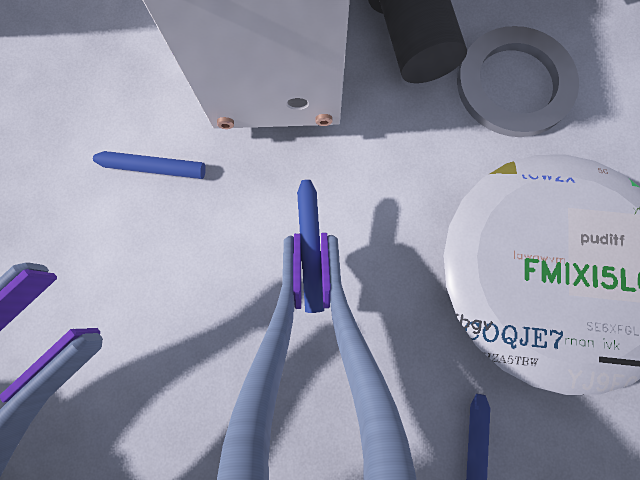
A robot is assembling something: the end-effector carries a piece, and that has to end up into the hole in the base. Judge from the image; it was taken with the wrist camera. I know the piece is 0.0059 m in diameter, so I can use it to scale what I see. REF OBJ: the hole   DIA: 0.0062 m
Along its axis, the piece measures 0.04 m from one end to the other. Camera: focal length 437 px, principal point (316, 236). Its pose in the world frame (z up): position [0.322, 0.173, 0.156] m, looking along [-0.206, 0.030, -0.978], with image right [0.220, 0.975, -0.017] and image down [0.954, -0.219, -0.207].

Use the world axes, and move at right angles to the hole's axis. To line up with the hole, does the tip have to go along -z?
no

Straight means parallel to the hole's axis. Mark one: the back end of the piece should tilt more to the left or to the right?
left

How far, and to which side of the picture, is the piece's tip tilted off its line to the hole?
3° to the left

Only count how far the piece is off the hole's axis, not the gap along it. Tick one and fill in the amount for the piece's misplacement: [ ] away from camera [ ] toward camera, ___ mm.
Away from camera, 1 mm

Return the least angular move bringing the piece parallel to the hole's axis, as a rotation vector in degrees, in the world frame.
[-2, -12, -2]

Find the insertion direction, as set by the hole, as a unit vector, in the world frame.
[-0.98, 0.19, 0.00]

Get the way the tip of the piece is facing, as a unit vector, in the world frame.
[-0.96, 0.15, 0.21]

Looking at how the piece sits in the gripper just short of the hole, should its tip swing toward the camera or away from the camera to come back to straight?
Its tip should swing 12° away from the camera.

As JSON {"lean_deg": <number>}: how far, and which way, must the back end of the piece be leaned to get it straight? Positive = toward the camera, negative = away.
{"lean_deg": 12}

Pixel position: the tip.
(306, 180)

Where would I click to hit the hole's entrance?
(297, 104)

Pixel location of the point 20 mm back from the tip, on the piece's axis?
(310, 246)

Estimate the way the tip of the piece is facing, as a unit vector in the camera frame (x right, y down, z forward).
[-0.07, -1.00, -0.01]

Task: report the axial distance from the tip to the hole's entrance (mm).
24

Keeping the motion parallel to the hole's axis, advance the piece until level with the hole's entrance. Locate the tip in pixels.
(304, 105)

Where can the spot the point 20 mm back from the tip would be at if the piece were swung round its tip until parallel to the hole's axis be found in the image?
(307, 245)

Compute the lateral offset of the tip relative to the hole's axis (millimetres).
2
